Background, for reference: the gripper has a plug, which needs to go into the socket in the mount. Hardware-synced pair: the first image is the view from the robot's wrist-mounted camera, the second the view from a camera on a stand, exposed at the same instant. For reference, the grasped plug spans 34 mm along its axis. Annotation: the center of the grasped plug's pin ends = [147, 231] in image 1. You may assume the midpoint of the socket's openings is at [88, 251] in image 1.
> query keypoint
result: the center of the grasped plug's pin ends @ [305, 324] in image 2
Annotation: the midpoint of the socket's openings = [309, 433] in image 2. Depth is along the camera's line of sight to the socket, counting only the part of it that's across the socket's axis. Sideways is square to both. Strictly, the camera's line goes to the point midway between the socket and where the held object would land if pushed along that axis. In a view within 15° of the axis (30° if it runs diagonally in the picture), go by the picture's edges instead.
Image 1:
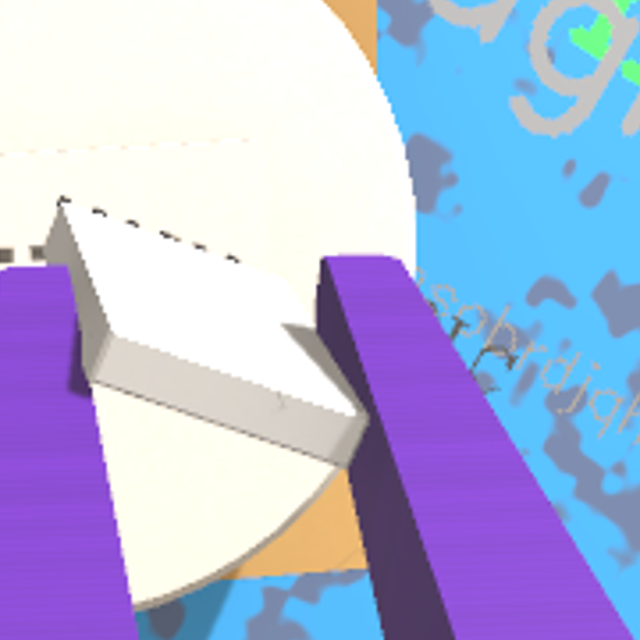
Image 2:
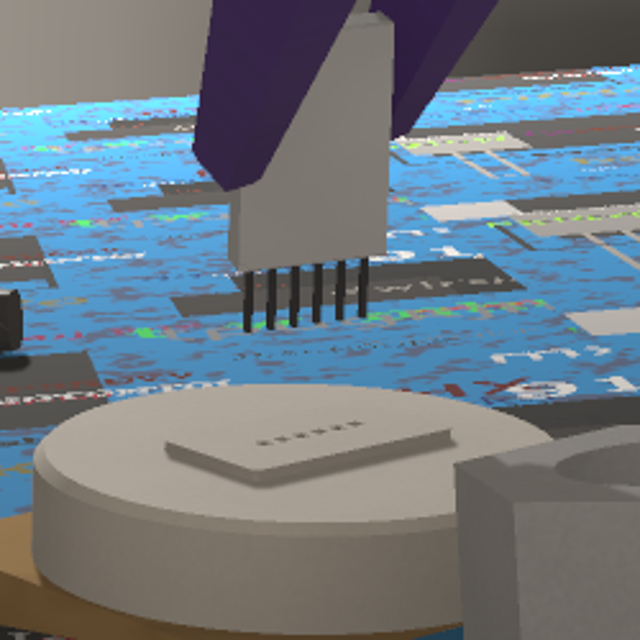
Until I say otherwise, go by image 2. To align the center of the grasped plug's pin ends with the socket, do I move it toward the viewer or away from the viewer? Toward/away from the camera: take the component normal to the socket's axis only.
Toward
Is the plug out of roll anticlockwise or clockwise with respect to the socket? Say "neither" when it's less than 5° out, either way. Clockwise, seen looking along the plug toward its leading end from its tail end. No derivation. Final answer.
Clockwise
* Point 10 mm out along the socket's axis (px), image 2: [312, 340]
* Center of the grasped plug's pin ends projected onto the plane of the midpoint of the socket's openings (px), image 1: [108, 210]
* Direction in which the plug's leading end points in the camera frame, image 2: [-0.06, 0.94, 0.34]
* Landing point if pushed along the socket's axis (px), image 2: [302, 424]
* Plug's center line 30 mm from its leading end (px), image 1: [220, 378]
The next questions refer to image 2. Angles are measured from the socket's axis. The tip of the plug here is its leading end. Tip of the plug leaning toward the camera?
No
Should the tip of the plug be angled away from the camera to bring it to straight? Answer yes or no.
no
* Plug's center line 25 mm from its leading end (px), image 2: [312, 102]
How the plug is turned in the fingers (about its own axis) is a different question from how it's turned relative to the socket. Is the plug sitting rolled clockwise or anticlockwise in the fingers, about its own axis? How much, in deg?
Clockwise, 22°
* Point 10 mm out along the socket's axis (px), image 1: [122, 273]
